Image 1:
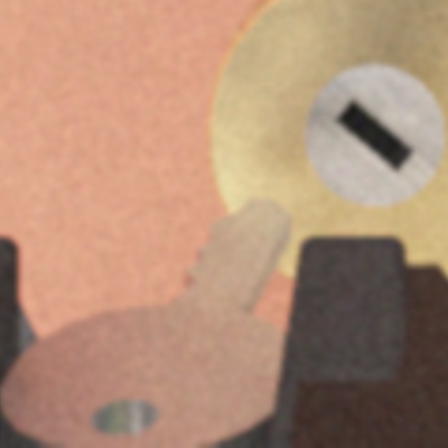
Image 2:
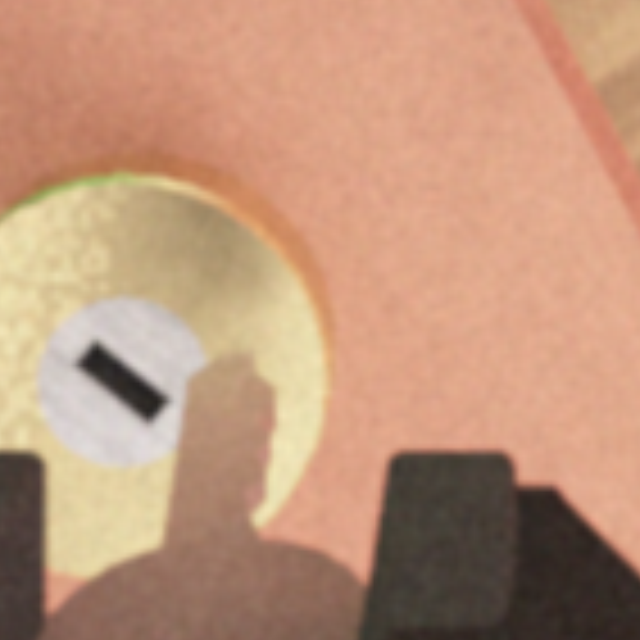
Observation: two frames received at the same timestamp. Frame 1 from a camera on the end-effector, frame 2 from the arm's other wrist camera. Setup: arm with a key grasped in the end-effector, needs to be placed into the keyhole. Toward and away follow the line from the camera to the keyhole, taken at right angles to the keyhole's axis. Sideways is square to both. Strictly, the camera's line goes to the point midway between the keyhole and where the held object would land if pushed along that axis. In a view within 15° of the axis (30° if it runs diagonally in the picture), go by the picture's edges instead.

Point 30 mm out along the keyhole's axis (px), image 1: (353, 315)
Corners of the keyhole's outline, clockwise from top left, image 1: (352, 98), (415, 150), (397, 173), (334, 120)
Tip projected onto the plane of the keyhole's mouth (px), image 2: (251, 326)
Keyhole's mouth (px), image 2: (122, 382)
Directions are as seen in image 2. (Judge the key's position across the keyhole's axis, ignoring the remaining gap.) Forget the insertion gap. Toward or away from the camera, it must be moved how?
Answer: Away from the camera
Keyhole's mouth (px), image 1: (374, 135)
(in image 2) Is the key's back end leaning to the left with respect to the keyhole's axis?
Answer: No
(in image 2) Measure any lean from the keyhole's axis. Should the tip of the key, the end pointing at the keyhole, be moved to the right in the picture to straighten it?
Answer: Yes
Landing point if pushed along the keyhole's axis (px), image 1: (269, 179)
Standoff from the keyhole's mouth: 0.6 cm
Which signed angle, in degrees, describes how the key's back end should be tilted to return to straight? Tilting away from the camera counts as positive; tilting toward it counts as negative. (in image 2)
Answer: -2°
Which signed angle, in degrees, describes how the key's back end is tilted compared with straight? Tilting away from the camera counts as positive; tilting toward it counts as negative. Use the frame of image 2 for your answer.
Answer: +2°
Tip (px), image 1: (260, 209)
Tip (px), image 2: (240, 364)
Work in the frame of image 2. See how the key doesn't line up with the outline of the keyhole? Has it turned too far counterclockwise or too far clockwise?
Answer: counterclockwise
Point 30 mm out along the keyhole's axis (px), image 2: (4, 639)
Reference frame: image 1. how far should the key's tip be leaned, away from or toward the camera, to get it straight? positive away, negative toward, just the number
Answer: -3°
